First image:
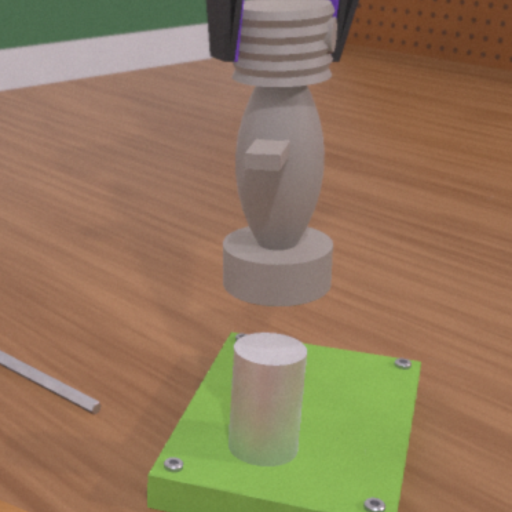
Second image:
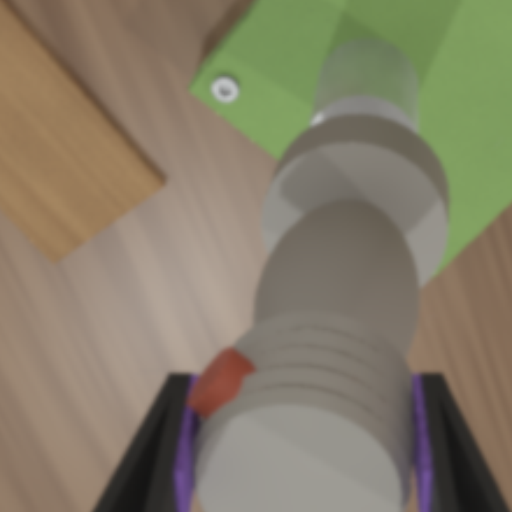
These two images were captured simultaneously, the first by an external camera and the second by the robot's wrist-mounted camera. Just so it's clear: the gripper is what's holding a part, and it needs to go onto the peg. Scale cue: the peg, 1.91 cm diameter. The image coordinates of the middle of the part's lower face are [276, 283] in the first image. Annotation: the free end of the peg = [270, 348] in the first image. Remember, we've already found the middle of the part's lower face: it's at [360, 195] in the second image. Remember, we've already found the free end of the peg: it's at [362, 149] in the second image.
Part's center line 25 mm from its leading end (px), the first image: [278, 191]
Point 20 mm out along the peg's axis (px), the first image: [275, 278]
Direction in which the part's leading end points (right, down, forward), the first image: [0.06, 0.90, 0.43]
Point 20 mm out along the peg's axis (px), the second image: [358, 200]
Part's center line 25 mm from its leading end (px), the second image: [343, 275]
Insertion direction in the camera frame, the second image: [0.06, -0.47, 0.88]
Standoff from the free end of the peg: 18.5 mm
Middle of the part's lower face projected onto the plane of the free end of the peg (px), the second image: [364, 148]
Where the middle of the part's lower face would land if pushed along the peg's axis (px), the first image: [271, 348]

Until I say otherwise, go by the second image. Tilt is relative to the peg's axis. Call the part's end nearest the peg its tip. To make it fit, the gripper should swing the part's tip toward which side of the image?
Left

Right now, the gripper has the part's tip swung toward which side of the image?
Right

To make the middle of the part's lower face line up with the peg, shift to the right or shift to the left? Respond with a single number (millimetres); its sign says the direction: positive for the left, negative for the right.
0.4

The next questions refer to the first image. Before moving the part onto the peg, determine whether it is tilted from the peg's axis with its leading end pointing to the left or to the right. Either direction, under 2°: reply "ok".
Right

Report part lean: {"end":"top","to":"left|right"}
{"end":"top","to":"left"}
